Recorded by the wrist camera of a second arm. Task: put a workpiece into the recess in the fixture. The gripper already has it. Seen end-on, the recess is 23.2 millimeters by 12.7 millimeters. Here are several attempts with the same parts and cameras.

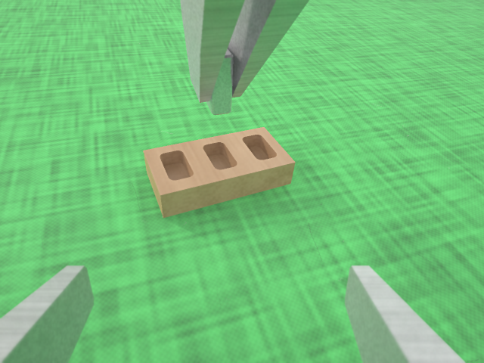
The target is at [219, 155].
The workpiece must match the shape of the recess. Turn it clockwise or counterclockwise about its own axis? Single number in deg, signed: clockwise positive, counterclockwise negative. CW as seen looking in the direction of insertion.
-6.0
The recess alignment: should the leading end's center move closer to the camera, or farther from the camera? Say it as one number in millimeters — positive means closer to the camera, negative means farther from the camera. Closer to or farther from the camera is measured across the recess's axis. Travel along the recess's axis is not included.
+5.3
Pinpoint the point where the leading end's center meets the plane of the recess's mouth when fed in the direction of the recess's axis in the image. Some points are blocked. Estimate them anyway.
[216, 149]
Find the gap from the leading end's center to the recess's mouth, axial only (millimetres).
27.2

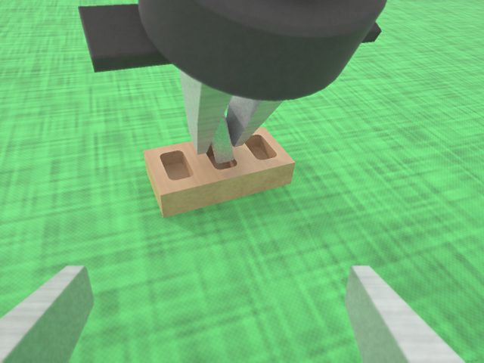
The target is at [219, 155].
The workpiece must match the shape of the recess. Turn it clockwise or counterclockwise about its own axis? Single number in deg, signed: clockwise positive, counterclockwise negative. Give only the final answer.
-13.1
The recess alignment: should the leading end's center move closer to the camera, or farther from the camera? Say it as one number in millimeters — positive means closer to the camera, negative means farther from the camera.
+2.1
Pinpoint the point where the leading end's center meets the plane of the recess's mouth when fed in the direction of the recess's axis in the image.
[222, 153]
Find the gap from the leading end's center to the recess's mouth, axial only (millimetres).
1.4

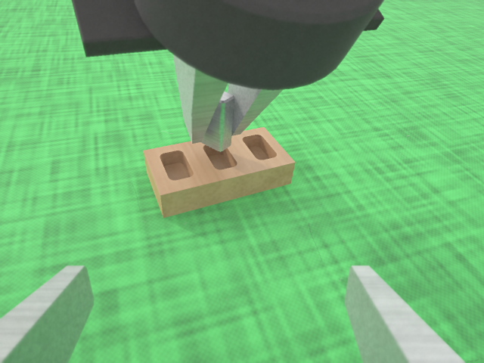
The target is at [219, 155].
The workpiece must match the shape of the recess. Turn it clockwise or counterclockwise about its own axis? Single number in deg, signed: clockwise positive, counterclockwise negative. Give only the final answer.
+30.0
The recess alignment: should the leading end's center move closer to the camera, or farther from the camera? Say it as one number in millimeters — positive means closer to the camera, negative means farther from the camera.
+1.7
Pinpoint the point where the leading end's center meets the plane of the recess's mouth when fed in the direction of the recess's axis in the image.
[211, 153]
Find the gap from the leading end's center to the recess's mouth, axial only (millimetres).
7.3

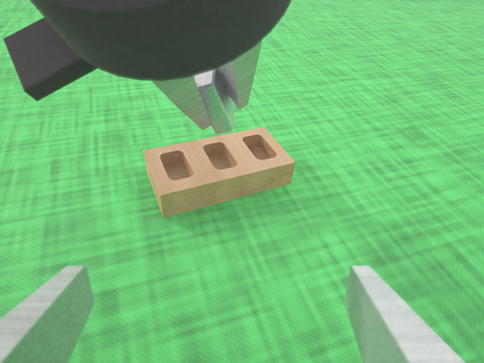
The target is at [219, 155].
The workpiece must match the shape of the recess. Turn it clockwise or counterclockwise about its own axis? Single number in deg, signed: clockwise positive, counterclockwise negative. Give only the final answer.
-25.7
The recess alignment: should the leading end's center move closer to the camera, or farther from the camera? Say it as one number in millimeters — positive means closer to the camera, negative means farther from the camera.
+4.0
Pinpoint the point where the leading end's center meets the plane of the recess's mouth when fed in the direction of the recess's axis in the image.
[224, 151]
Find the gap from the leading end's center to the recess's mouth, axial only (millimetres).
19.6

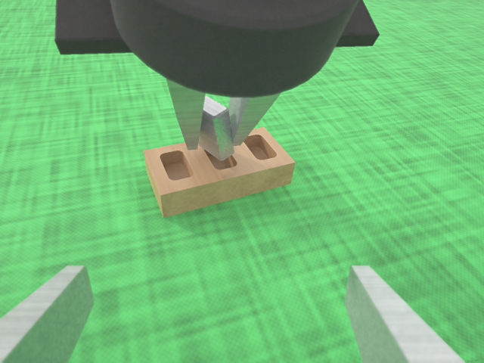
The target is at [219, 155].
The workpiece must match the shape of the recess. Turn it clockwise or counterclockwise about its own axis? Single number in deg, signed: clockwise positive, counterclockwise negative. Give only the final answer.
+19.1
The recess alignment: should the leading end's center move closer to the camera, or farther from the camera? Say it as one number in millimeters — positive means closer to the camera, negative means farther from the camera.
+0.8
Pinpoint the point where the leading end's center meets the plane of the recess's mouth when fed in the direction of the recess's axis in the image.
[216, 154]
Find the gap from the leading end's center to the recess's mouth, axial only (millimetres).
3.5

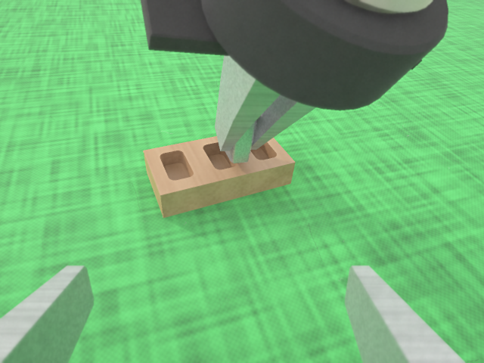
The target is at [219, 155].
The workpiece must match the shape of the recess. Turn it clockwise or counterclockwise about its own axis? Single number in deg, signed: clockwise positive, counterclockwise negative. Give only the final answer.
-3.4
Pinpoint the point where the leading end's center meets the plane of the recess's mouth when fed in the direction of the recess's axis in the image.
[233, 155]
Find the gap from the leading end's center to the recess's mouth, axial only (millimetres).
2.2

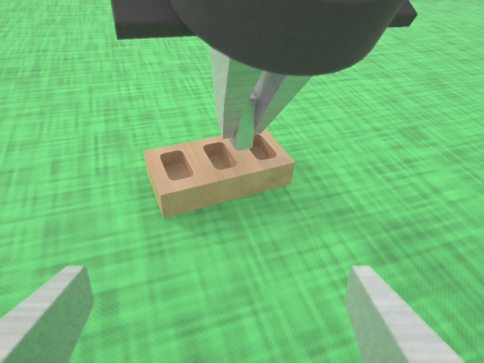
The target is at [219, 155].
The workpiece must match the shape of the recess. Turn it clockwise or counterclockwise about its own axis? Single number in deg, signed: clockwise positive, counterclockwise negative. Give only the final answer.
-2.6
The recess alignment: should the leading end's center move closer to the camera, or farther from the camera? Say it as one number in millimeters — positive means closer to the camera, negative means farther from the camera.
+3.5
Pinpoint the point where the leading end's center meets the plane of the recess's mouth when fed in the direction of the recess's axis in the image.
[236, 152]
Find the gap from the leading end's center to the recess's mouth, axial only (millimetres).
8.3

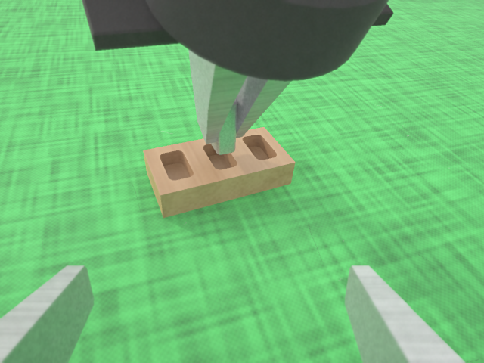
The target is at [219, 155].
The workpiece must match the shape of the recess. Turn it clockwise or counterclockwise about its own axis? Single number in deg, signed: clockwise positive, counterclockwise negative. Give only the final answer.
0.0
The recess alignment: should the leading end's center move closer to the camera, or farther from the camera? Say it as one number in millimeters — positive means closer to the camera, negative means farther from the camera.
0.0
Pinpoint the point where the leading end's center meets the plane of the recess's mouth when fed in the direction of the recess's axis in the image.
[219, 155]
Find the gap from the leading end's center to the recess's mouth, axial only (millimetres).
7.6
